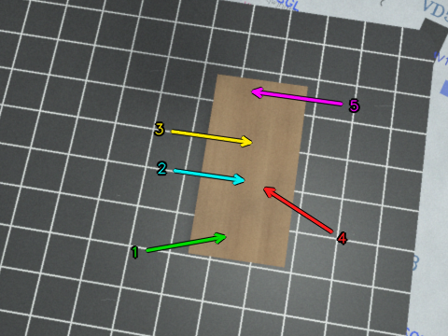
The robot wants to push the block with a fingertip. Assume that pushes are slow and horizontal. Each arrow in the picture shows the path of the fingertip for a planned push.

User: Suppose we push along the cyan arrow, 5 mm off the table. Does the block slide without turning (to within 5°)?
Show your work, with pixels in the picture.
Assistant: The push goes from (175, 170) to (242, 180).
In the picture, it goes mostly right.
The center of mass is at (249, 176). Projected to the push's height, it's at (249, 182).
The push's line passes through the center of mass.
Pushing right, through the center of mass, slides it with almost no turn.
Answer: Yes.
